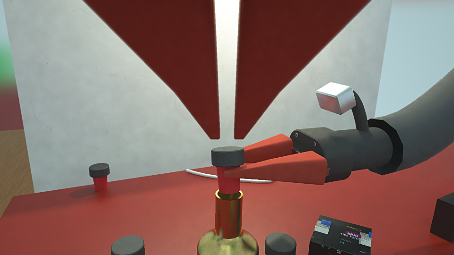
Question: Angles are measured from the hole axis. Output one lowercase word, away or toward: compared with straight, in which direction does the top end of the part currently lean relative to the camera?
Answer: away
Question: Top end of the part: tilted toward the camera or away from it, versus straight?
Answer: Away
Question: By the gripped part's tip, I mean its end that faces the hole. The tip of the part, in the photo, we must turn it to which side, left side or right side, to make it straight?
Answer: left
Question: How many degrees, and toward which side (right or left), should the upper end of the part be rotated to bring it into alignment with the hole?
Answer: 4° to the right
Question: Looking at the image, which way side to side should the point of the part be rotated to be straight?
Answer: Left
